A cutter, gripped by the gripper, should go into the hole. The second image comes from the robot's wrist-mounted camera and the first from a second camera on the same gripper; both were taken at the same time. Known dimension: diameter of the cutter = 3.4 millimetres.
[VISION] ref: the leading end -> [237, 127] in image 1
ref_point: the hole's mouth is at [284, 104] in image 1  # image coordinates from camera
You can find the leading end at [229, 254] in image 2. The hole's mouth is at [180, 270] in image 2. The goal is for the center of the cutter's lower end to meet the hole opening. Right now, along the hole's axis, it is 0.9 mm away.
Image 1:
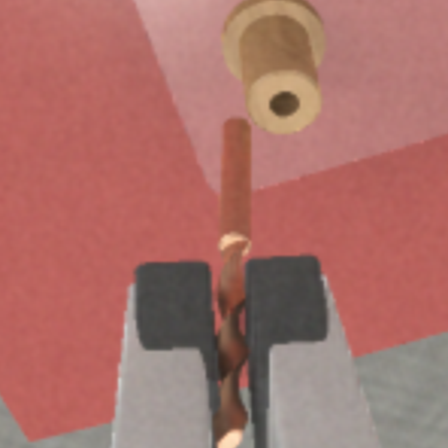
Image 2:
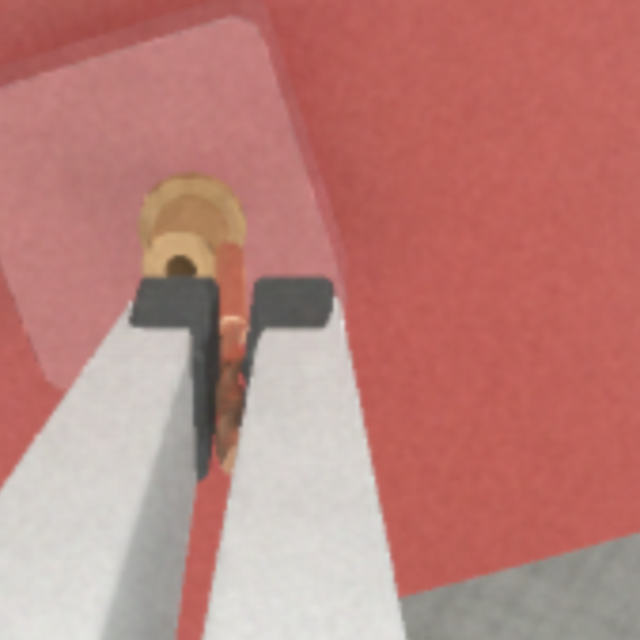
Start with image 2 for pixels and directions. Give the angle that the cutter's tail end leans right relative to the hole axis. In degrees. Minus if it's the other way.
4
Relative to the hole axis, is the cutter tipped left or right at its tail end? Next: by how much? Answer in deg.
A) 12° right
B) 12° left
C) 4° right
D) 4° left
C
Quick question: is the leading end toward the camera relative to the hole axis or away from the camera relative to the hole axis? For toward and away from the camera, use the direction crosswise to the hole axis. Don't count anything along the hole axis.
Toward
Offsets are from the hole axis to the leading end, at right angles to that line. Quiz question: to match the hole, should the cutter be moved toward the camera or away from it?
Away from it
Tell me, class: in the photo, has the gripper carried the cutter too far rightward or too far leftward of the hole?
It has carried it too far rightward.
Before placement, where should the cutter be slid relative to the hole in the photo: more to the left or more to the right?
It should be slid more to the left.
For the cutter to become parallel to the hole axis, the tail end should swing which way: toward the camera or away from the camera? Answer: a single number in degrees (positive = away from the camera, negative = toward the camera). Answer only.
1
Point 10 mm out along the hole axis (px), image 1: [293, 154]
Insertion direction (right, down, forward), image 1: [-0.05, -0.58, 0.81]
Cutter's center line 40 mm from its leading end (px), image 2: [233, 412]
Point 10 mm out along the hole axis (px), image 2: [171, 304]
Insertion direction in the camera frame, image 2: [0.00, -0.28, 0.96]
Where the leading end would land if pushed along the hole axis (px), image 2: [229, 251]
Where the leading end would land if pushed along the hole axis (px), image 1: [236, 122]
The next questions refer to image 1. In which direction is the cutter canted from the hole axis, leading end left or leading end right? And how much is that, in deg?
Right, 4°
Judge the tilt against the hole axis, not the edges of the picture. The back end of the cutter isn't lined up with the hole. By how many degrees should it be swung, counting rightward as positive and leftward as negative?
+4°
